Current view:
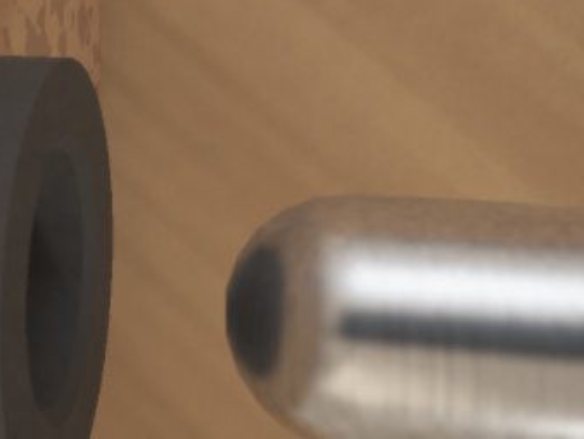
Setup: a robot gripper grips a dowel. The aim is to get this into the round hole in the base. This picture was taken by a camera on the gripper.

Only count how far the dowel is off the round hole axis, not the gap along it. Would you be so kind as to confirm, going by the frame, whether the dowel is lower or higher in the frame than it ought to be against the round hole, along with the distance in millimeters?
Lower, 0.9 mm
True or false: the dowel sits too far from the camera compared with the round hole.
True
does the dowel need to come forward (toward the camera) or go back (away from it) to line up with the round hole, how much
forward, 0.8 mm
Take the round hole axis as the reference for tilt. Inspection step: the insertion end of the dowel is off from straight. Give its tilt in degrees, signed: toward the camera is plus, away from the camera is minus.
5°
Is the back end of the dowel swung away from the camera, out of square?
Yes
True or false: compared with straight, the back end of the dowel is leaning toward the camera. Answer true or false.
false
